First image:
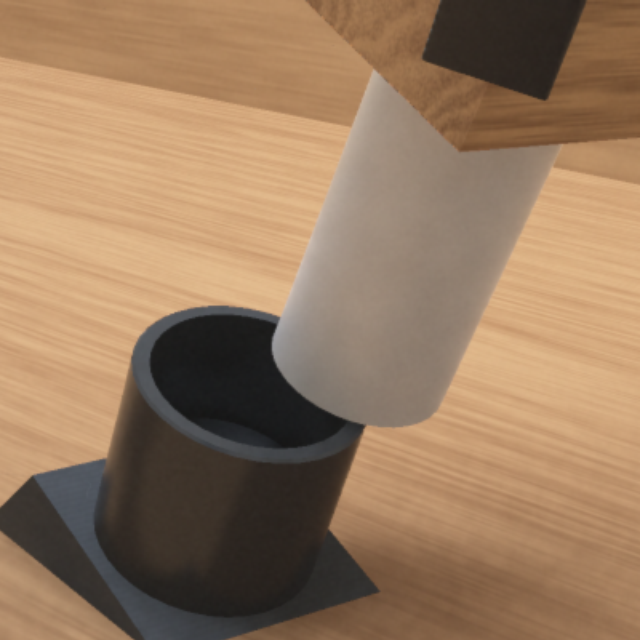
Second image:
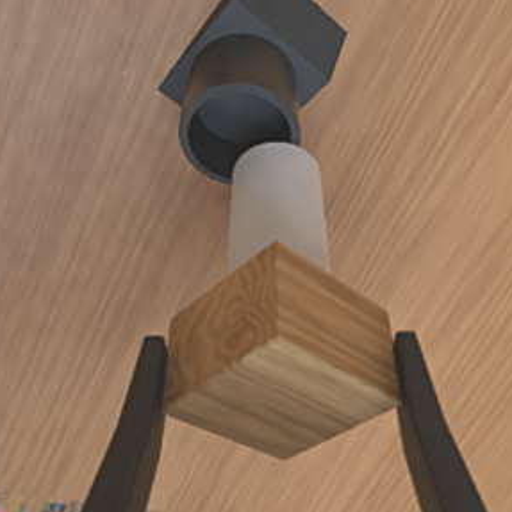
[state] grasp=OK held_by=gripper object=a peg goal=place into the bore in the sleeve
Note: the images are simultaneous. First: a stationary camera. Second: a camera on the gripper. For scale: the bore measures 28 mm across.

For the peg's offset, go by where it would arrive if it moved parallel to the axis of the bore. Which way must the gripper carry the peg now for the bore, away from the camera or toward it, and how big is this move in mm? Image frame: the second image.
Toward the camera, 12.2 mm.
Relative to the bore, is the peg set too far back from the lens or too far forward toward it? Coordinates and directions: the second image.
Too far back from the lens, 12.2 mm.
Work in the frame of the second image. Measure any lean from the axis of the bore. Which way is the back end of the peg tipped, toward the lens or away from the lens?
Away from the lens
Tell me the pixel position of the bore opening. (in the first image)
[252, 378]
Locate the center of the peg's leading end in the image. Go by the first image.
[358, 366]
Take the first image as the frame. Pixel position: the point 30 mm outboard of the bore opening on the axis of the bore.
[309, 190]
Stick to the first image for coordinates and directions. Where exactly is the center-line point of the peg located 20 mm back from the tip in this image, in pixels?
[407, 249]
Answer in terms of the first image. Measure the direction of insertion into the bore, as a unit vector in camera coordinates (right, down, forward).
[-0.21, 0.77, 0.61]
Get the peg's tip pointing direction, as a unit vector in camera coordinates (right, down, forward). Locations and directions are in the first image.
[-0.25, 0.75, 0.61]
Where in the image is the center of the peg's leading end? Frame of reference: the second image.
[276, 177]
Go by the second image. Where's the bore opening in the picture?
[239, 138]
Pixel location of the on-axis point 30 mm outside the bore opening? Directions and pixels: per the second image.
[235, 211]
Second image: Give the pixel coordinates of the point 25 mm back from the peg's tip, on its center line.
[278, 241]
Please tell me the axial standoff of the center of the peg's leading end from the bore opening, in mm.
0.8
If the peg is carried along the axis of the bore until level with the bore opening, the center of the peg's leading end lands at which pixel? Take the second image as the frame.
[276, 176]
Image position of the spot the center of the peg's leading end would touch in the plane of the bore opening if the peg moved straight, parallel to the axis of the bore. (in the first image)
[356, 370]
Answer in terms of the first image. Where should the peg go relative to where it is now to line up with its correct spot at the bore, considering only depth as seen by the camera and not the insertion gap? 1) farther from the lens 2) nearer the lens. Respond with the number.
2
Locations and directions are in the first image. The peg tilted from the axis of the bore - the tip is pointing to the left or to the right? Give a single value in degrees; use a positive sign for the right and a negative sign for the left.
-3
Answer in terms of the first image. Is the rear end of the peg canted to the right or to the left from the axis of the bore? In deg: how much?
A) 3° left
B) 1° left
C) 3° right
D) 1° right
C
